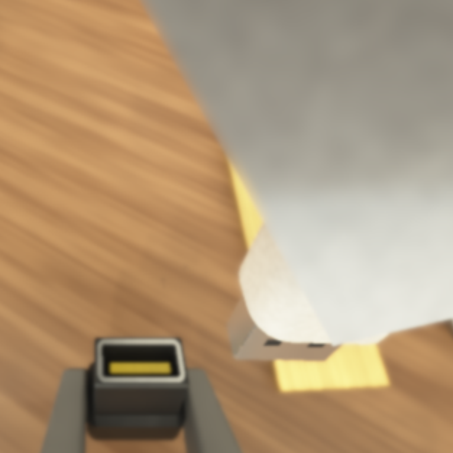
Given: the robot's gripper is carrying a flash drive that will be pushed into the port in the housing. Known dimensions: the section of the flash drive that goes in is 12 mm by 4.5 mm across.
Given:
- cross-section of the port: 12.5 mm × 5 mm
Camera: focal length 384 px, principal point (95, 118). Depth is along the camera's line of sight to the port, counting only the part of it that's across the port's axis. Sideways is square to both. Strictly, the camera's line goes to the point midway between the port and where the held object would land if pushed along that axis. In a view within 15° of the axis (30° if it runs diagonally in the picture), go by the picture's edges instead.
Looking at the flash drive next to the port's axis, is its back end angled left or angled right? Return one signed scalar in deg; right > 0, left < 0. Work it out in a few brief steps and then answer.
Tip at (273, 342)
10 mm back along its center line: (300, 307)
If it were straight, that would be at (297, 305)
The difference has a component of 3.8 px right
At about 10.13 px/mm, that's 3.8 / 10.13 = 0.4 mm
Its back end leans asin(0.4 / 10) = 2° that way, so its tip points left
Final answer: 2
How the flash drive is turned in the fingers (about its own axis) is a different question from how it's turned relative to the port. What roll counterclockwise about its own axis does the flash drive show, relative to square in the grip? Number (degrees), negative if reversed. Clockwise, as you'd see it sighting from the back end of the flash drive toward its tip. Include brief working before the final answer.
Across its tip, its midline runs from (268, 325) to (279, 361)
Square in the fingers, that would run from (268, 325) to (279, 361)
So it's rolled about 0°
Final answer: 0
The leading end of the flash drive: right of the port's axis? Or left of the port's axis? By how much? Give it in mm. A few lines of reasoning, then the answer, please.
Tip at (273, 342), port at (140, 360)
Gap along the axis ≈ 14.2 mm
Pushed straight in, it lands at (248, 382)
Its miss has a component of 111.3 px right
Scale that way ≈ 7.06 px/mm
Offset = 111.3 / 7.06 = 15.8 mm
Final answer: Right, 15.8 mm
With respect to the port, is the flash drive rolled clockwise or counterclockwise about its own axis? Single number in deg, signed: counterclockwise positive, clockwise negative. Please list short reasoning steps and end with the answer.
Across its tip, its midline runs from (268, 325) to (279, 361)
Matched to the port, that would run from (267, 325) to (280, 361)
So it's rolled about 1° clockwise
Final answer: -1
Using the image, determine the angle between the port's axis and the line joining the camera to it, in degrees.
21 degrees
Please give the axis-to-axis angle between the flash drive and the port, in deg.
2 degrees
